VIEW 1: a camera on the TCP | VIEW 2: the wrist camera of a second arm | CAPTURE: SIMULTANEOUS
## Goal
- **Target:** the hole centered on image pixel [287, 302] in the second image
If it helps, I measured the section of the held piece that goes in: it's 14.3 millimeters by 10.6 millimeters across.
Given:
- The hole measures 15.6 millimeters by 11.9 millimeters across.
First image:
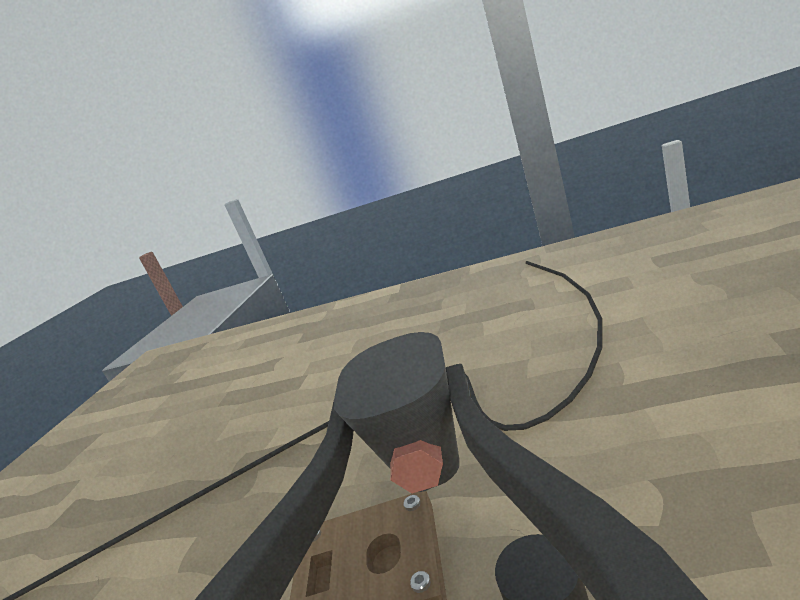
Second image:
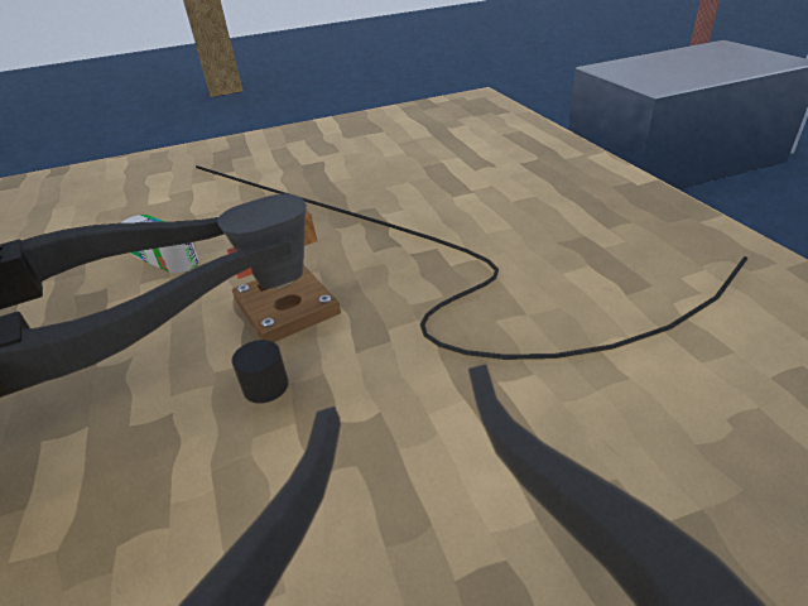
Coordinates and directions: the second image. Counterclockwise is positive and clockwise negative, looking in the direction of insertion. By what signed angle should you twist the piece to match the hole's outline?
+3°
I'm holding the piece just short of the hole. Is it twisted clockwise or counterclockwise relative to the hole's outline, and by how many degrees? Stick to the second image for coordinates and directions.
Clockwise, 3 degrees.
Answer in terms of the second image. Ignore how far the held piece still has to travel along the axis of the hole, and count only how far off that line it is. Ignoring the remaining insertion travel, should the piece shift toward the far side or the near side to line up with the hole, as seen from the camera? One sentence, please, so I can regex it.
It should shift toward the far side.
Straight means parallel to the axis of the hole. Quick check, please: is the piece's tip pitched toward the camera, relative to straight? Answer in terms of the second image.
Yes
